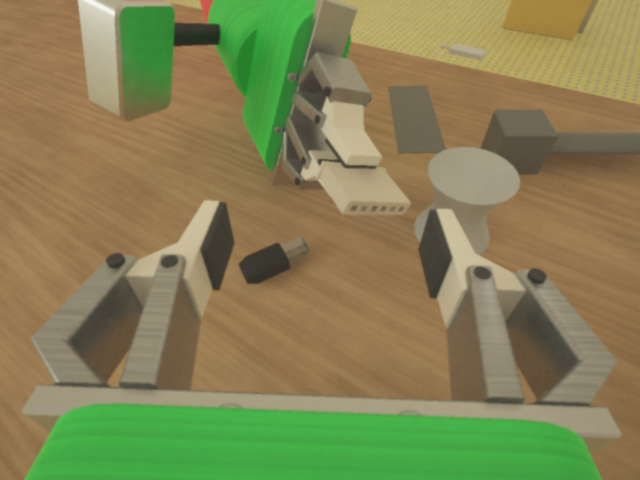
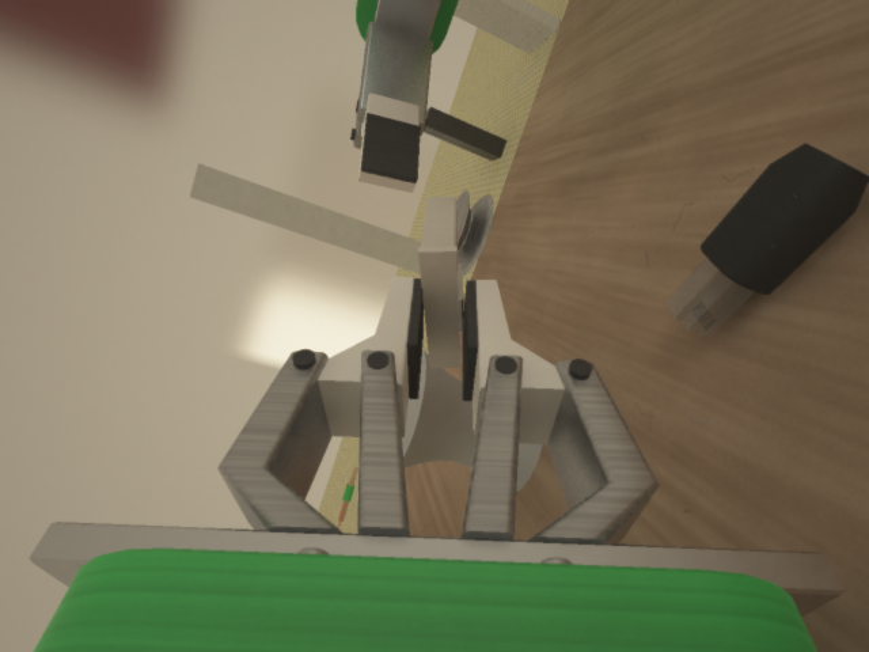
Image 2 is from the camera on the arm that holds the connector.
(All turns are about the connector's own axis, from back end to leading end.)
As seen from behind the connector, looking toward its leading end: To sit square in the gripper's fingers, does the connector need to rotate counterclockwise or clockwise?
clockwise
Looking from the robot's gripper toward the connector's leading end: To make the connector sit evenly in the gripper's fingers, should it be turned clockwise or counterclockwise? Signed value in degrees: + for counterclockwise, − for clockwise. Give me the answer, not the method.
-4
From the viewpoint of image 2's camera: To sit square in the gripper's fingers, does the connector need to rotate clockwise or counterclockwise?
clockwise
